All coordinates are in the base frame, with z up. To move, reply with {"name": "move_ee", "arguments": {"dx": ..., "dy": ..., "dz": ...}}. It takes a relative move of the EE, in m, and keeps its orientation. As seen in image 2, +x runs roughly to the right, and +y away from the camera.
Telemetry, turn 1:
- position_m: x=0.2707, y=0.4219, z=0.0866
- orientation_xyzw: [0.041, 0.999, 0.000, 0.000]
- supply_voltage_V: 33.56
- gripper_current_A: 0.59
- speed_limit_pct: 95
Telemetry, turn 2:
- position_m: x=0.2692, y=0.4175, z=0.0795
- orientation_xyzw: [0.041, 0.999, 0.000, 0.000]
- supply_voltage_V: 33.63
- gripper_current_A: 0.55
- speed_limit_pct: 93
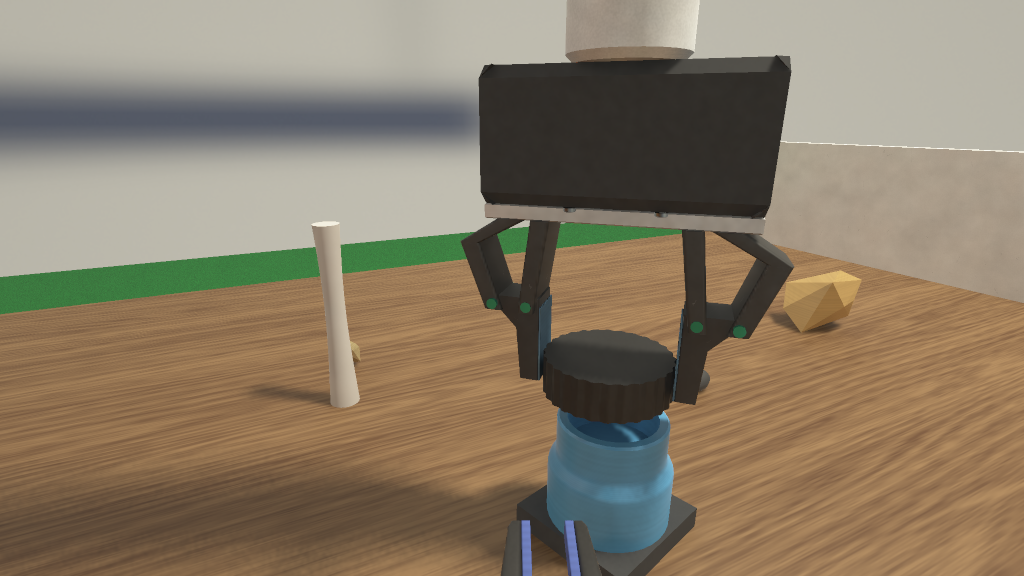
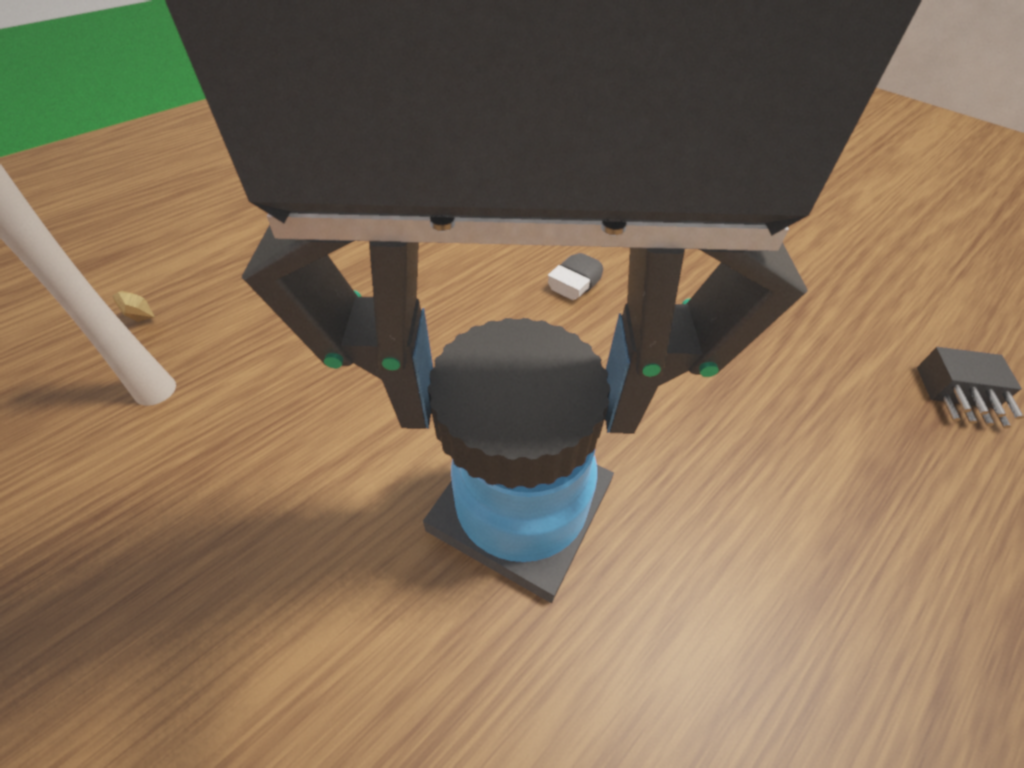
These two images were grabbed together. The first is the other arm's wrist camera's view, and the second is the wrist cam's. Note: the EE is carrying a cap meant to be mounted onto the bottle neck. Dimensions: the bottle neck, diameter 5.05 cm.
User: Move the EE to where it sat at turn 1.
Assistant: {"name": "move_ee", "arguments": {"dx": 0.0015, "dy": 0.0044, "dz": 0.0071}}
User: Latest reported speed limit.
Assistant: 93%
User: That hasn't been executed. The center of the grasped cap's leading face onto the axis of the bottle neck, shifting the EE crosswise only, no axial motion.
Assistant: {"name": "move_ee", "arguments": {"dx": 0.0037, "dy": 0.0020, "dz": 0.0000}}
